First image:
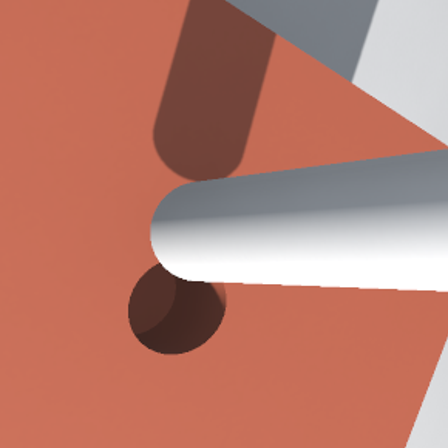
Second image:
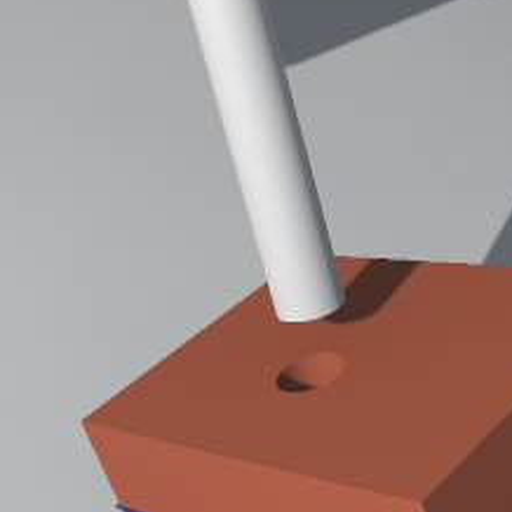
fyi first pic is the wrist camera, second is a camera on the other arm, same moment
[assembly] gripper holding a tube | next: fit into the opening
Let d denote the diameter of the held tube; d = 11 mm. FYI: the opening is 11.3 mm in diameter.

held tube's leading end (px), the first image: (200, 231)
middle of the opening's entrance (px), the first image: (179, 305)
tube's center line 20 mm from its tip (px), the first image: (295, 226)
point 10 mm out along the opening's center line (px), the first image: (214, 316)
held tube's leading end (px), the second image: (311, 306)
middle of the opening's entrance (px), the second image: (311, 372)
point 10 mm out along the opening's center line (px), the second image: (290, 315)
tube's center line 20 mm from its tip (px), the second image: (278, 187)
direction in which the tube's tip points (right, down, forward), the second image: [0.25, 0.91, 0.34]
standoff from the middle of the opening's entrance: 6.6 mm
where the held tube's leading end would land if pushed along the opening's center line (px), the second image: (323, 342)
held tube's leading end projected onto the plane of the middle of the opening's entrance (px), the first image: (177, 228)
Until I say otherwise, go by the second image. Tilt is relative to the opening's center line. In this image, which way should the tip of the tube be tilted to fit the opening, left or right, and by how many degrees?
Right, 4 degrees
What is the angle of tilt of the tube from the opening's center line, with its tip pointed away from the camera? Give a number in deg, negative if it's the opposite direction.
-2
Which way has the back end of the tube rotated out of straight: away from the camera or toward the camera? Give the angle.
Away from the camera, 2°
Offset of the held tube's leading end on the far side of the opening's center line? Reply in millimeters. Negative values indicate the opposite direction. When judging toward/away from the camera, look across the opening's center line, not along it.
8.4
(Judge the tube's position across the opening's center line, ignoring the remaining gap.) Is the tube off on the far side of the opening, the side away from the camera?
Yes
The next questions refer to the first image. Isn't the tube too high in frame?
Yes
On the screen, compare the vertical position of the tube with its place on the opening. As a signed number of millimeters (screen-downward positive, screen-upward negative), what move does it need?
+8.6 mm
